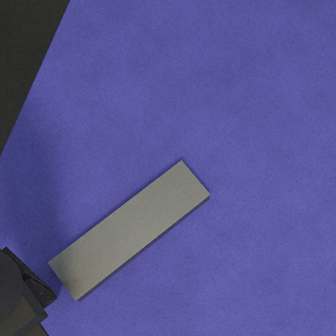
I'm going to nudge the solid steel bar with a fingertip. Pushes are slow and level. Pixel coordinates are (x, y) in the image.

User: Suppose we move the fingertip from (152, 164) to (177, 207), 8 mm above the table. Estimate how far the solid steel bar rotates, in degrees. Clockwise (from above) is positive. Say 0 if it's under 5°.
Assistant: 23
